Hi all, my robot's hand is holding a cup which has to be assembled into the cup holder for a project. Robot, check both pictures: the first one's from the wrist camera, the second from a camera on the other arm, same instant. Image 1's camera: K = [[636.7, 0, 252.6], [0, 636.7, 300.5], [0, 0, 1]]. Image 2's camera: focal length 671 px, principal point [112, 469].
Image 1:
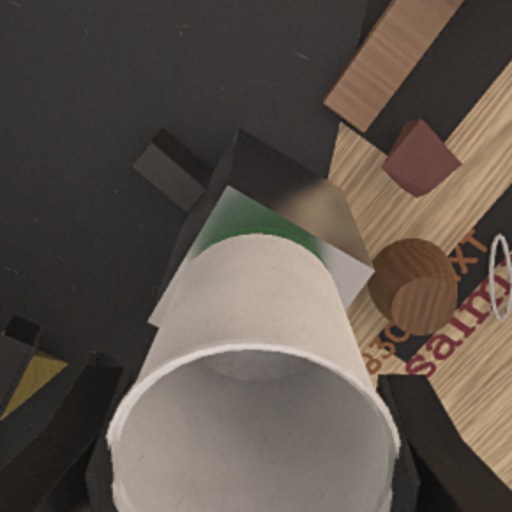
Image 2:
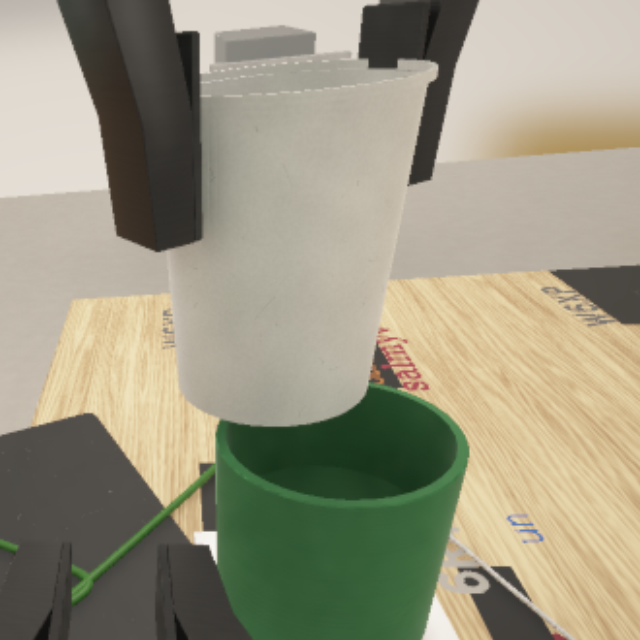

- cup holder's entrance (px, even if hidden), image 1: [257, 372]
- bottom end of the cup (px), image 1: [256, 312]
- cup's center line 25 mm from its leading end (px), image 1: [255, 351]
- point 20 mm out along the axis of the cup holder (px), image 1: [256, 406]
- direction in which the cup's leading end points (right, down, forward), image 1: [0.02, -0.43, 0.90]
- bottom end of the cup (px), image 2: [270, 379]
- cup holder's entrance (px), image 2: [336, 433]
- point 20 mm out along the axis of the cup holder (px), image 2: [344, 364]
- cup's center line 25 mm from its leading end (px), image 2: [274, 294]
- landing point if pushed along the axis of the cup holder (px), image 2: [269, 396]
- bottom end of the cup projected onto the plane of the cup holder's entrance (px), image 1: [256, 304]

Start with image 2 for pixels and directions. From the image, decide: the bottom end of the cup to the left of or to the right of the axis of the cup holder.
left

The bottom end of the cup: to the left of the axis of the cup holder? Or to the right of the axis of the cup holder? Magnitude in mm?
19 mm left

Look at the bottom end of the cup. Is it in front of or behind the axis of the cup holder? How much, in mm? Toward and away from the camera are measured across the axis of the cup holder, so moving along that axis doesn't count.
18 mm behind

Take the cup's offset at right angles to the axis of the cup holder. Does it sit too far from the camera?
Yes.
